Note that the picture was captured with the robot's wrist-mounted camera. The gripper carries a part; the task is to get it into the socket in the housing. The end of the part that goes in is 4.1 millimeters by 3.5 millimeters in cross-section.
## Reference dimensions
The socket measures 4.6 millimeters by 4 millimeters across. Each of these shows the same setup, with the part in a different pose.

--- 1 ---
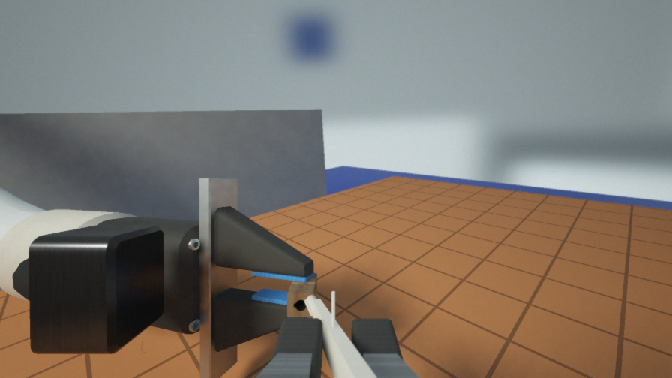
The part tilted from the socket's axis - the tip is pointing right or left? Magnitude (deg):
left, 13°
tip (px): (311, 300)

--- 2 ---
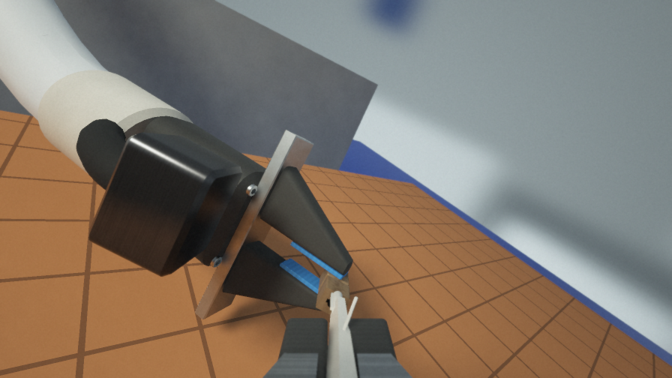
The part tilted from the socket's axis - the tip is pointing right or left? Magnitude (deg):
left, 1°
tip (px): (337, 295)

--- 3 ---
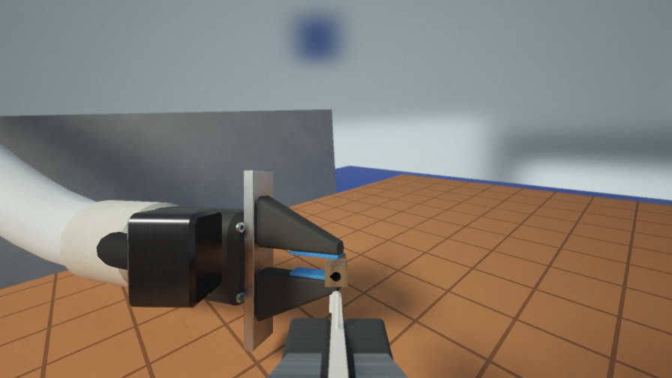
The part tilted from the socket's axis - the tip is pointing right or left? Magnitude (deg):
0°
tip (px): (336, 295)

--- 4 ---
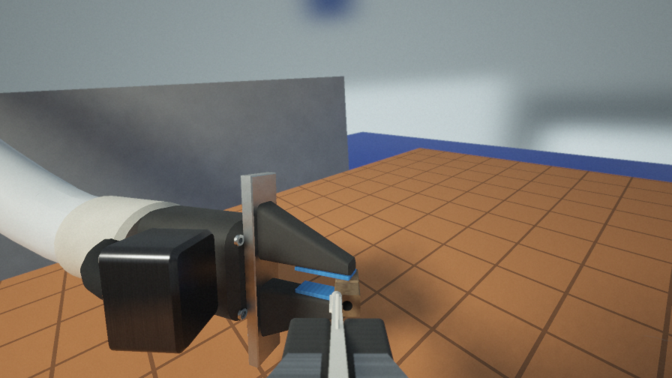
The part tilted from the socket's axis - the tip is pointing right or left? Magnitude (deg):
left, 2°
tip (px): (336, 295)

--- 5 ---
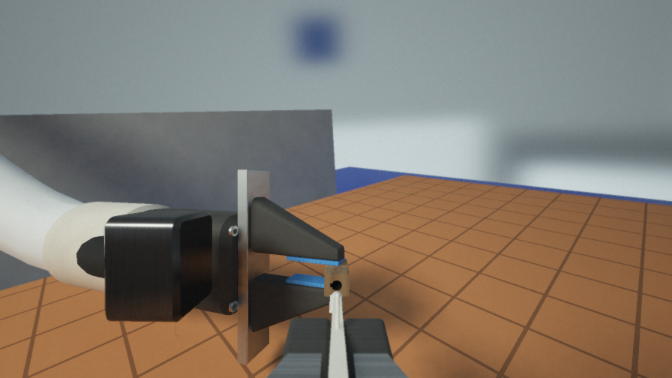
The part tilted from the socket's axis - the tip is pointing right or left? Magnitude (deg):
0°
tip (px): (336, 296)
